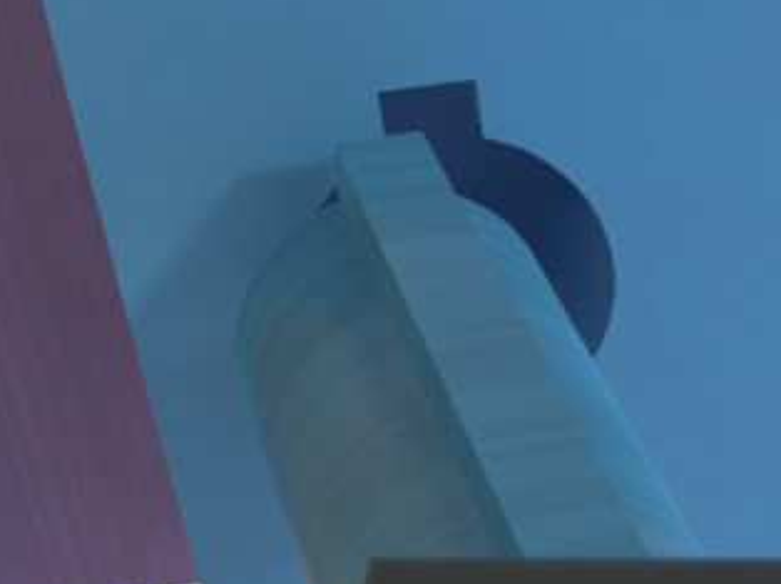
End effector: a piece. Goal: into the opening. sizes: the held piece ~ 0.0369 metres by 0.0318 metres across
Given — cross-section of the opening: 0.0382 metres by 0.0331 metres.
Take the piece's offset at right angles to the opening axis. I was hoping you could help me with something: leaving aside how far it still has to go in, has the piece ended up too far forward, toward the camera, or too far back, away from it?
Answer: forward
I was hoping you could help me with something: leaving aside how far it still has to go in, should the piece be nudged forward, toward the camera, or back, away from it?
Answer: back
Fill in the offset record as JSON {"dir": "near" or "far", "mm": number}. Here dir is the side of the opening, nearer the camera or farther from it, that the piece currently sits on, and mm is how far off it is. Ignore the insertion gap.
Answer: {"dir": "near", "mm": 0.8}
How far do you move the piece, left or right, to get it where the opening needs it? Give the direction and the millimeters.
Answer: 6.9 mm right
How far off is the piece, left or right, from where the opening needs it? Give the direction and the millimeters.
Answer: 6.9 mm left
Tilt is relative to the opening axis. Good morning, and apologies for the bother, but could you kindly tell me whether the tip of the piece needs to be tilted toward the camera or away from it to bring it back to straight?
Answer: Away
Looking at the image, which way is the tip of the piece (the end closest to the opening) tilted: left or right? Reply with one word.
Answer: left
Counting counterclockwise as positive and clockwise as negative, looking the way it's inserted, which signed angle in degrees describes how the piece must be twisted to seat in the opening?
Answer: 3.7°
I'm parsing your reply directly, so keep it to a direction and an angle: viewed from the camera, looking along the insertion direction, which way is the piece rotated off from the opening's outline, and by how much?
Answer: clockwise 3.7°
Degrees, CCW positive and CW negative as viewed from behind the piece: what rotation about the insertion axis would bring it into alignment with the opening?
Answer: 3.7°
